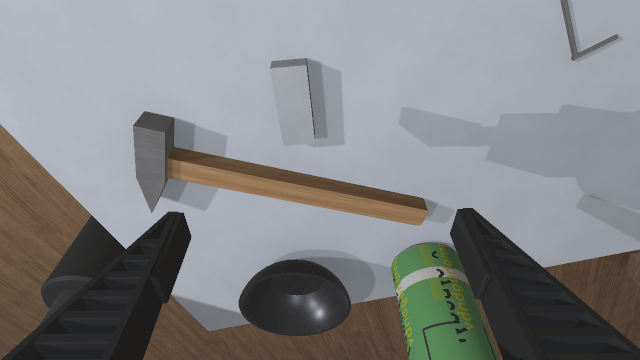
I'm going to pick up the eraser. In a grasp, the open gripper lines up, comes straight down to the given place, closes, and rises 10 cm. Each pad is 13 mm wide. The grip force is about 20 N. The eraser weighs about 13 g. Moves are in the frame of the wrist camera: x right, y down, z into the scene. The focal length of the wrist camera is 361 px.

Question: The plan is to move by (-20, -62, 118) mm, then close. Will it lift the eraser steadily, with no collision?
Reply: Yes.

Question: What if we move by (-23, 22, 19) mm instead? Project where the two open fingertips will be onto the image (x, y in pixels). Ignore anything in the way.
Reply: (148, 271) and (379, 268)

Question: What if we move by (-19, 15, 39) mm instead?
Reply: (178, 246) and (381, 244)
